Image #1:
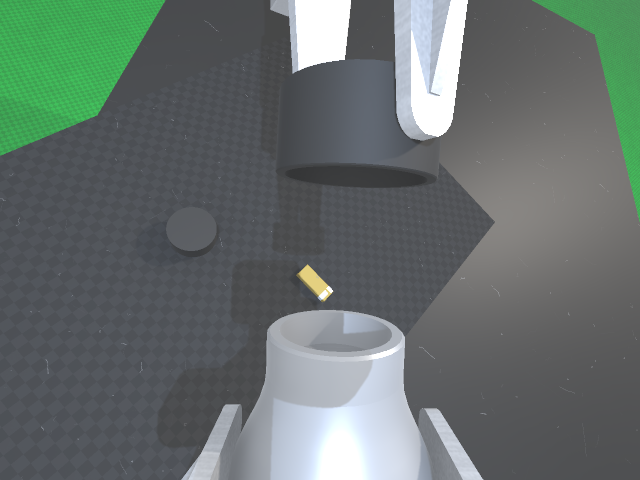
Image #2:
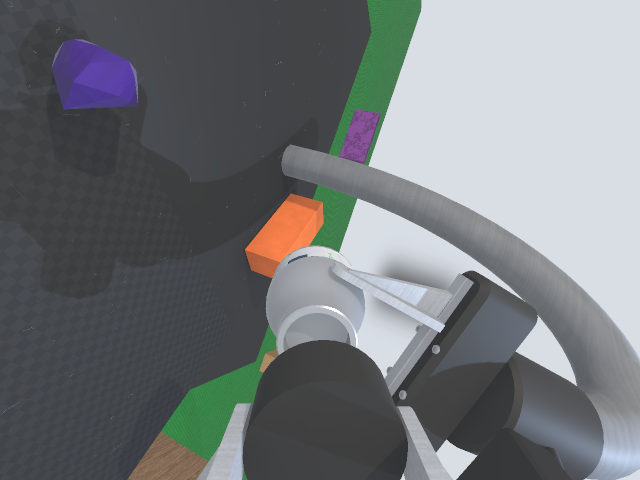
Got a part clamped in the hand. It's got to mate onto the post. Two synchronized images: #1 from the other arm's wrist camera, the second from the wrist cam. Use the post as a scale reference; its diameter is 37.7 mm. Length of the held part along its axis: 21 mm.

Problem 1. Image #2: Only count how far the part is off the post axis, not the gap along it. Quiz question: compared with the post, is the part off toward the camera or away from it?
Toward it
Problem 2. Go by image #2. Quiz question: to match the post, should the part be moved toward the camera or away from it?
Away from it
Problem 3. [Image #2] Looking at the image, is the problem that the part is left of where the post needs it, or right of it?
It's right of it.
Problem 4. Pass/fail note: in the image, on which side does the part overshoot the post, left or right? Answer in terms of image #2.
Right
